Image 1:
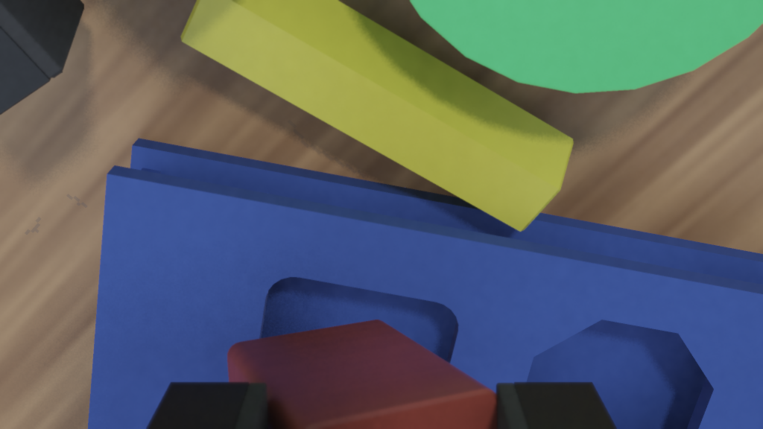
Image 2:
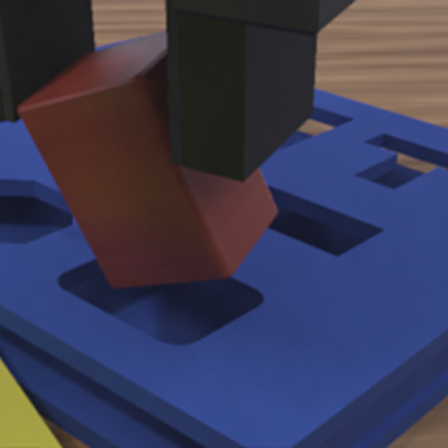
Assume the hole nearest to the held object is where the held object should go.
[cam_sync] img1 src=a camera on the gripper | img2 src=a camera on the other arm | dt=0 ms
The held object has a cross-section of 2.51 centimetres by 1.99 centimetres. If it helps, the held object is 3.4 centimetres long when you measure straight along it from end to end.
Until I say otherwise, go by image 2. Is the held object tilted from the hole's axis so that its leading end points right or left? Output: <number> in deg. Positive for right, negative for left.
28
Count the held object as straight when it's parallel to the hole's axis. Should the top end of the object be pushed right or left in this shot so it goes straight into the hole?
Right.
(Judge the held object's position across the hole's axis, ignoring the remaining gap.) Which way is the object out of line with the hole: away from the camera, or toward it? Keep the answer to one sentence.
It is out of line toward the camera.
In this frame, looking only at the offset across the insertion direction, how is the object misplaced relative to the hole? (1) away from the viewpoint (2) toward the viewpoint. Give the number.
2
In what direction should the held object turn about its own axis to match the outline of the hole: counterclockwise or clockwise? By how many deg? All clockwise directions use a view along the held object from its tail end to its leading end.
11 degrees clockwise
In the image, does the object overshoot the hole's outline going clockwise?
No.
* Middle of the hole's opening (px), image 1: [353, 358]
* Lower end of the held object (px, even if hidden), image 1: [312, 393]
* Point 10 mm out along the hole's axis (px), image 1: [349, 394]
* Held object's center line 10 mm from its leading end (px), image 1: [335, 415]
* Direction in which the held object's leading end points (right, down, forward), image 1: [-0.39, -0.14, 0.91]
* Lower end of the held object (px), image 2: [194, 250]
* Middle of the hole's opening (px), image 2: [159, 288]
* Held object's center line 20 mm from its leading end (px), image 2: [144, 147]
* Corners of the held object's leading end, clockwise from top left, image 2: [164, 227], [279, 211], [230, 278], [111, 289]
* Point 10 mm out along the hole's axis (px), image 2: [163, 236]
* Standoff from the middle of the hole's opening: 9.0 mm
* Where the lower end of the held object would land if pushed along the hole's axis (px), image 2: [190, 297]
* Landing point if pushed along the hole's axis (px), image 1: [317, 361]
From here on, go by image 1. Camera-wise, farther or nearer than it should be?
Farther
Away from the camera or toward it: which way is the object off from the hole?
away
